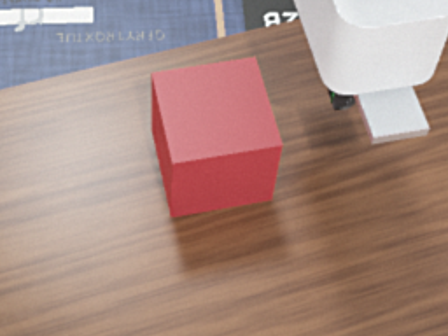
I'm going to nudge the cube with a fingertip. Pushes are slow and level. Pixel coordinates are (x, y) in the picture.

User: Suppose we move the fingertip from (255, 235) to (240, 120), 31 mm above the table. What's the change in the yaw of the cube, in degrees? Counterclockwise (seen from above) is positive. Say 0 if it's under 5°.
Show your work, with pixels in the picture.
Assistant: In the picture, it goes mostly up.
The center of mass is at (212, 137). Projected to the push's height, it's at (213, 130).
The push's line passes right of the center of mass.
Pushing up, right of the center of mass, turns it counterclockwise.
Answer: 43
